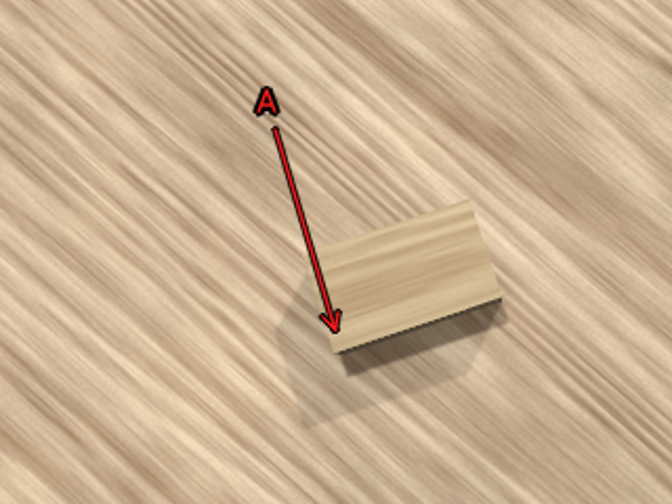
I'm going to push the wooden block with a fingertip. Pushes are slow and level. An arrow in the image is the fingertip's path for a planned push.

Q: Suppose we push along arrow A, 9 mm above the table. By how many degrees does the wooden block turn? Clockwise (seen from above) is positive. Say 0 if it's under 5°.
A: -47

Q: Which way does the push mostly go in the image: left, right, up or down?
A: down

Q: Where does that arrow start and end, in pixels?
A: From [275, 129] to [335, 330]
